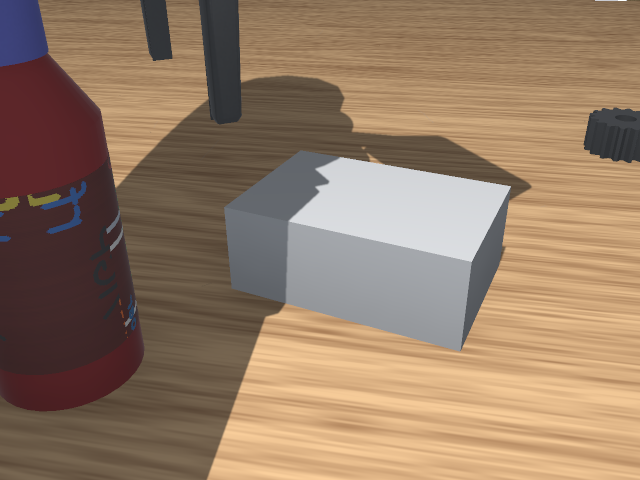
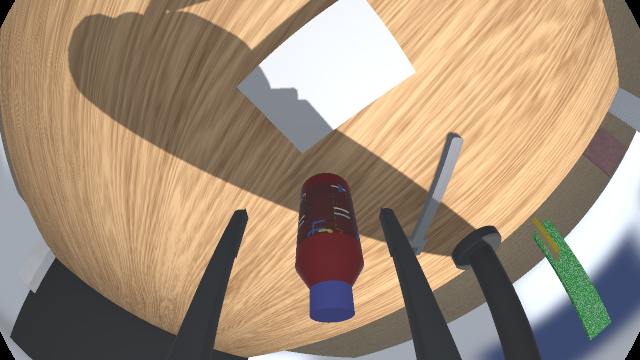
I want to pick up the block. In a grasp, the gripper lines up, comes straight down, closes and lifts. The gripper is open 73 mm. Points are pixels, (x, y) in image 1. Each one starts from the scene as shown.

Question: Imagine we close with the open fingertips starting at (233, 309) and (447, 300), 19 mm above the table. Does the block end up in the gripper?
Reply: No

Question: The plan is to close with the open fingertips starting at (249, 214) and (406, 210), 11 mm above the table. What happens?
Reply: It slips out as the fingers close.

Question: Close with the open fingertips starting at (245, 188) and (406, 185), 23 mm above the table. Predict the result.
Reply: It slips out as the fingers close.

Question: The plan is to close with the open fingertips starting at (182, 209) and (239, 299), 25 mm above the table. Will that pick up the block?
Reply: No.

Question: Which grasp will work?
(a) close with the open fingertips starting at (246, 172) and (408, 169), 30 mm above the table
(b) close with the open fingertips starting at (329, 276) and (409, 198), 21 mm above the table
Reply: (b)

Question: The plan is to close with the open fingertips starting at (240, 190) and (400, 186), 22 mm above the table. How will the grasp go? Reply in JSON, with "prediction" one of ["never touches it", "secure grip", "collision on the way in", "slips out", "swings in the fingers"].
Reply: {"prediction": "slips out"}
